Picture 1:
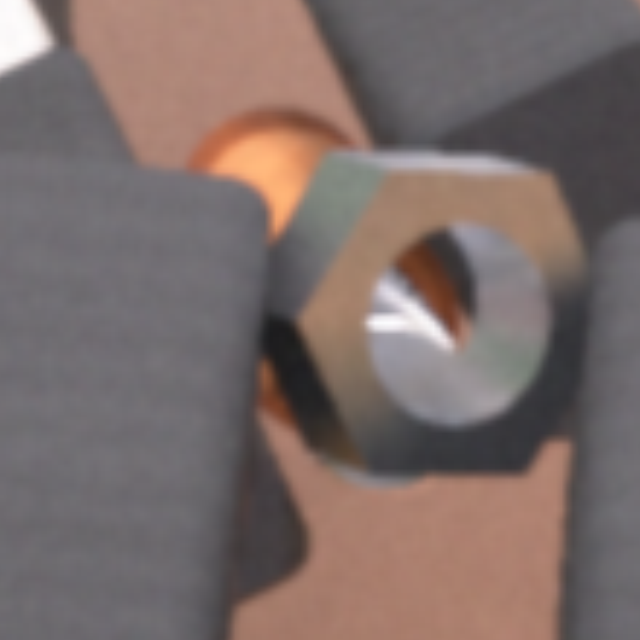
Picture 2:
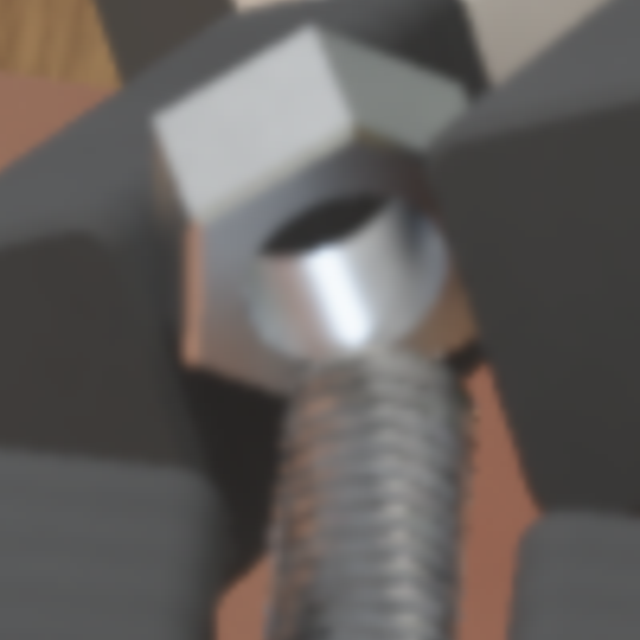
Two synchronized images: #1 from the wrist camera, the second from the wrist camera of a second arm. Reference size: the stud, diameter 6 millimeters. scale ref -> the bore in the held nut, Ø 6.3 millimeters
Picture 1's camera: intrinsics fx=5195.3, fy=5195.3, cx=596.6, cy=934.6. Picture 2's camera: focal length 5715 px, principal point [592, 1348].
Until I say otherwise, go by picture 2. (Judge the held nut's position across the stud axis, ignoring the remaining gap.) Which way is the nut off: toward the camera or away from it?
Toward the camera, 3.3 mm.
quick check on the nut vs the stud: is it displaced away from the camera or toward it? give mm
toward the camera, 3.3 mm
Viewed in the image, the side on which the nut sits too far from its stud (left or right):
Left
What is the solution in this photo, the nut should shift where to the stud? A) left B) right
B
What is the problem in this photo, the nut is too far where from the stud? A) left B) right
A
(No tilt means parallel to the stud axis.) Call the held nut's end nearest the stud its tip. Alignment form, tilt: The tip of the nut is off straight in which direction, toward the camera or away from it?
The tip is off straight by 11° toward the camera.
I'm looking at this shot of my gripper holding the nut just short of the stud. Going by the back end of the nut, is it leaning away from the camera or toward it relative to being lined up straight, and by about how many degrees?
Away from the camera, 11°
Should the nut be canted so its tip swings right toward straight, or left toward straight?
Left
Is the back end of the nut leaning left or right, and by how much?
Left, 18°
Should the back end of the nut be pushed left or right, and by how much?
Right, 18°
